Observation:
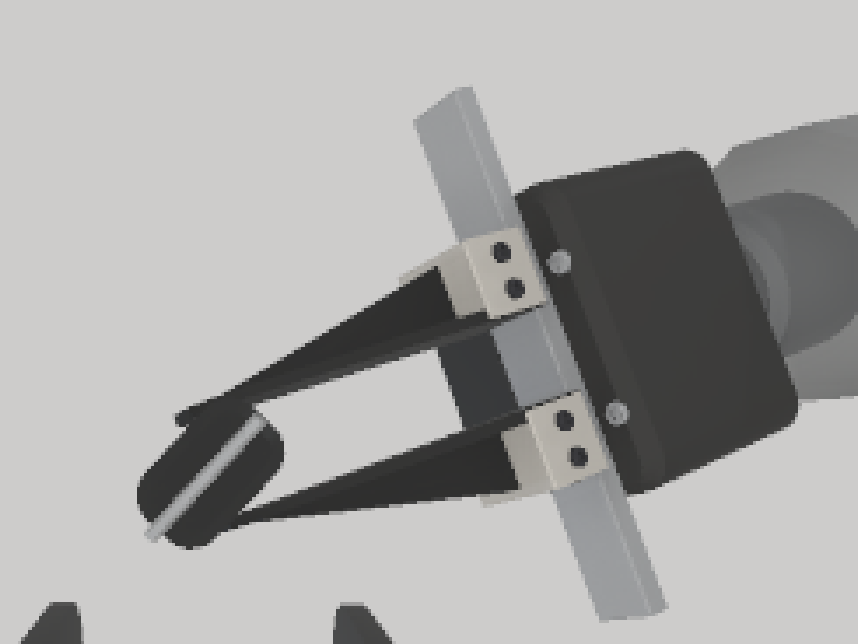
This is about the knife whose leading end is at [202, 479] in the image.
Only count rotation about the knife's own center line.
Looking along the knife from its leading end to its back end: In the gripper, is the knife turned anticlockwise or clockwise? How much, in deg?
27 degrees anticlockwise
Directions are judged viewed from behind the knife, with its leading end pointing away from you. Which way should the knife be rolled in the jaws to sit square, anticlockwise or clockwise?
Anticlockwise
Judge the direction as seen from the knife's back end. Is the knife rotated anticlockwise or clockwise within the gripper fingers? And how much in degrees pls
27 degrees clockwise
